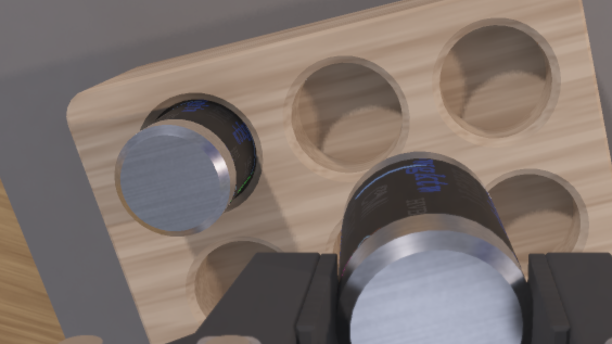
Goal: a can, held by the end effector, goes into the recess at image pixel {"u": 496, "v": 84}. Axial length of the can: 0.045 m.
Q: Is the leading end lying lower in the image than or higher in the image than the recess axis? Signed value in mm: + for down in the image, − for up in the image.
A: +12.5
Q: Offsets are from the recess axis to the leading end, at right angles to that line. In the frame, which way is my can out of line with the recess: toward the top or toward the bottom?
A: bottom
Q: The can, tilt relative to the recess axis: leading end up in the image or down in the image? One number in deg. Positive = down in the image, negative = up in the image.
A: -2
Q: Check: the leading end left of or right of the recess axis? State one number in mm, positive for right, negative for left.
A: -18.8
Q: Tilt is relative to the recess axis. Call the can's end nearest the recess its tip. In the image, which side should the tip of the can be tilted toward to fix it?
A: Right
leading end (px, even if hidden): [418, 222]
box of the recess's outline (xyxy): [440, 26, 552, 139]
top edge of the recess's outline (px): [497, 25]
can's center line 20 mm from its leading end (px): [425, 262]
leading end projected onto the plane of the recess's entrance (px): [423, 132]
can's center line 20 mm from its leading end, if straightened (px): [416, 259]
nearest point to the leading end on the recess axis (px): [525, 154]
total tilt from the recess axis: 4 degrees
